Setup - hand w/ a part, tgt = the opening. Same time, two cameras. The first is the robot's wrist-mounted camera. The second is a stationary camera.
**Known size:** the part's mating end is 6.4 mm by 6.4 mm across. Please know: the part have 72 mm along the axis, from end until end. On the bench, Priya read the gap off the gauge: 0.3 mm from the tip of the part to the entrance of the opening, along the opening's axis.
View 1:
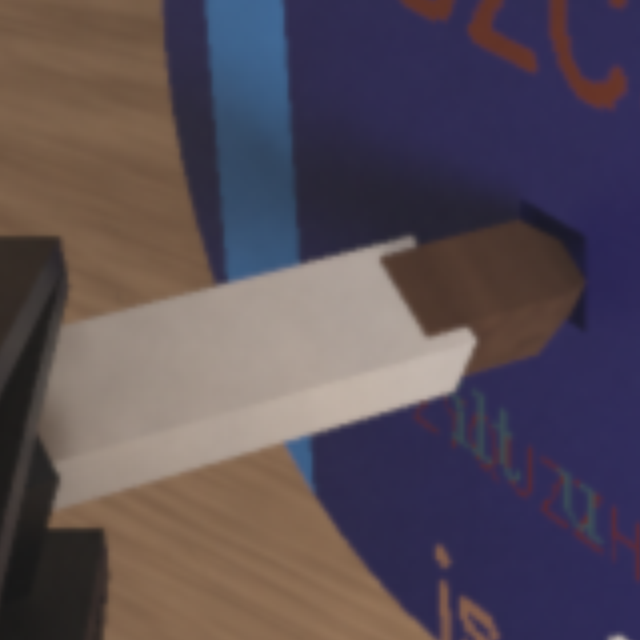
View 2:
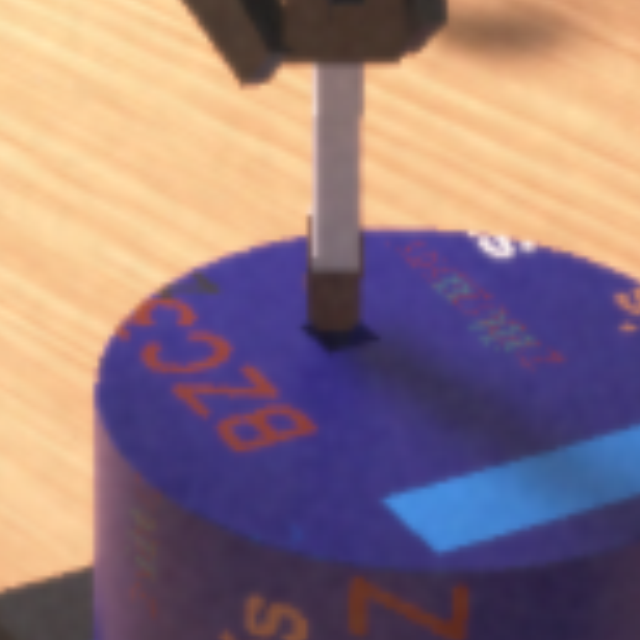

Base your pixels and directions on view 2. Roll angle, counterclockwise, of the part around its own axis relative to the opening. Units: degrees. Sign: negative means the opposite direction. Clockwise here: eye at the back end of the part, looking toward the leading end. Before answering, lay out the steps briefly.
Across its leading end, its midline runs from [318, 323] to [347, 323]
Matched to the opening, that would run from [320, 327] to [345, 319]
So it's rolled about 28° clockwise
=> -28
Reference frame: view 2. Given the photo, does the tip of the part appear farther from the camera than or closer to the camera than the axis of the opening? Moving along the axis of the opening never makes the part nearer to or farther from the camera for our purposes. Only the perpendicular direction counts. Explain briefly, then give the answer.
View 2: leading end at [333, 323], opening at [339, 332]
View 1: leading end at [565, 277], opening at [552, 264]
Let g be the gap along the axis, d the offset away from view 2's camera, and s the offset to the right in view 2
s ≈ -0.8 mm
In view 2 it looks 1.0 mm out along the axis: 0.86 g + 0.51 d = 1.0
In view 1 it looks 1.0 mm across the axis (down is positive): 0.9 d + 0.43 s = 1.0
Solving: g = 0.3 mm, d = 1.5 mm
=> farther
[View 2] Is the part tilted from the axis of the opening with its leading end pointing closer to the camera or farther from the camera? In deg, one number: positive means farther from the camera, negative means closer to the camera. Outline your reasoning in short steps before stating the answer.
Leading end at [333, 323]
30 mm back along its center line: [337, 104]
If it were straight, that would be at [341, 96]
The difference has a component of 7.0 px closer to the camera
At about 4.1 px/mm, that's 7.0 / 4.1 = 1.7 mm
Its back end leans asin(1.7 / 30) = 3° that way, so its leading end points farther from the camera
=> 3
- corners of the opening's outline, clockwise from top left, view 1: [520, 197], [585, 235], [585, 332], [521, 292]
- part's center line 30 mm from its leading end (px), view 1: [145, 393]
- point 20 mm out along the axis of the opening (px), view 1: [291, 355]
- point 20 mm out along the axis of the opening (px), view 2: [345, 182]
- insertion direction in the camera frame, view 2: [0.02, 0.88, 0.48]
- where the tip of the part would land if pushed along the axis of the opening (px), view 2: [333, 325]
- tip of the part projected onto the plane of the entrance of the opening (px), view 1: [568, 276]
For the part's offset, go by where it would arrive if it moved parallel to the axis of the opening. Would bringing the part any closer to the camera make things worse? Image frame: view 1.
Yes
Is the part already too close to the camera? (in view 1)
Yes
